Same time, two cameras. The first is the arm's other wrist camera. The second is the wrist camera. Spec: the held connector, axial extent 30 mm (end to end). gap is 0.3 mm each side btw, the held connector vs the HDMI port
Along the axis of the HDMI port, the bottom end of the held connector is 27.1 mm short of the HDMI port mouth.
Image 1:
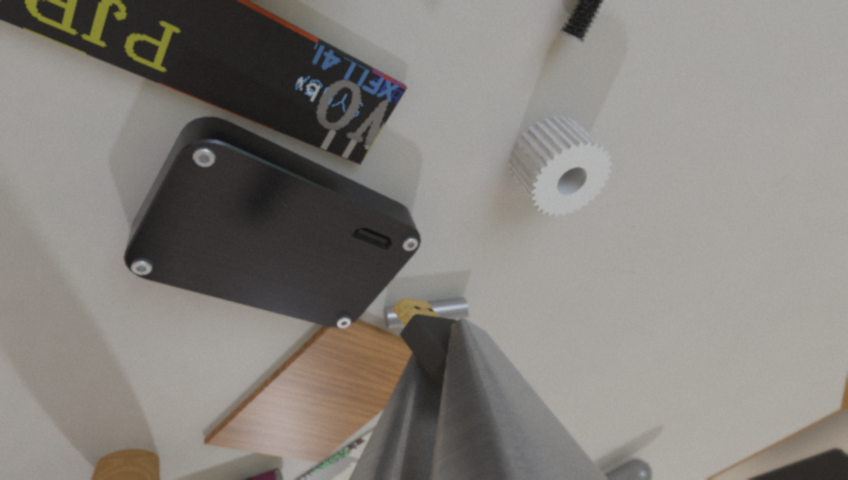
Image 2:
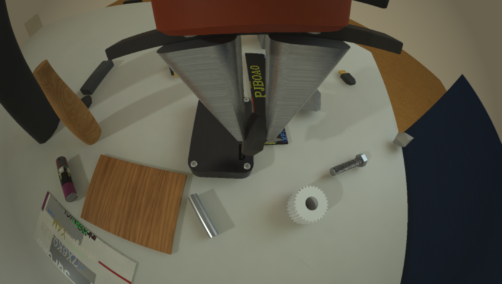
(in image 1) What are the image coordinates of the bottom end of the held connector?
(411,304)
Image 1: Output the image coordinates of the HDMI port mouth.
(373,238)
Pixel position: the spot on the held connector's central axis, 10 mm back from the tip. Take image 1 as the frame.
(430,328)
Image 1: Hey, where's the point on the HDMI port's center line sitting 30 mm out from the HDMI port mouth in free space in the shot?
(396,306)
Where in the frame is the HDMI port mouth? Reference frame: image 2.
(242,152)
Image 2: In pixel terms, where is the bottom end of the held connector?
(245,142)
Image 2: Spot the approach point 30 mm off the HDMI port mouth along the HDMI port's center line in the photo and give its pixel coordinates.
(245,131)
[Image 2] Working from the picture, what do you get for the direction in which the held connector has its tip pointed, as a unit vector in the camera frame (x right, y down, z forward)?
[-0.28, 0.25, 0.93]
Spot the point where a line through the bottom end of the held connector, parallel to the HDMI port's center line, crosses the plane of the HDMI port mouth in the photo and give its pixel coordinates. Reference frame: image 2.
(242,159)
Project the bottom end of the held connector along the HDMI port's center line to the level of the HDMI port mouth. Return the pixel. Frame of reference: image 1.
(389,244)
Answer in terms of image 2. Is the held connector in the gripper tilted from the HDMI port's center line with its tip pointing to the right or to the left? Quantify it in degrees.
11° left
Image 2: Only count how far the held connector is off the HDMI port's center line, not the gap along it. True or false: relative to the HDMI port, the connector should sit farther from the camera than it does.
True
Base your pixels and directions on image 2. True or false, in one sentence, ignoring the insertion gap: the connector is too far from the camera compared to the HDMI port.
False, it is not too far from the camera.
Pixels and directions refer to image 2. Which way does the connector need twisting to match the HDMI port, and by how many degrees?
Counterclockwise, 3°
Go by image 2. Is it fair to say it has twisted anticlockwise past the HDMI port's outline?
No
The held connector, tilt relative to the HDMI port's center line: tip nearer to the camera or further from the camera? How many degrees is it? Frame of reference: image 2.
13° further
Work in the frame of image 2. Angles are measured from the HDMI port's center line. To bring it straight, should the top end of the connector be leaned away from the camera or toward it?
Lean it 13 degrees away from the camera.
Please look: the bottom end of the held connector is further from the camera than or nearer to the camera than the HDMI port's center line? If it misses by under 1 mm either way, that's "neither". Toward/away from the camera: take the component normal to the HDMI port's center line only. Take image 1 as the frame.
further
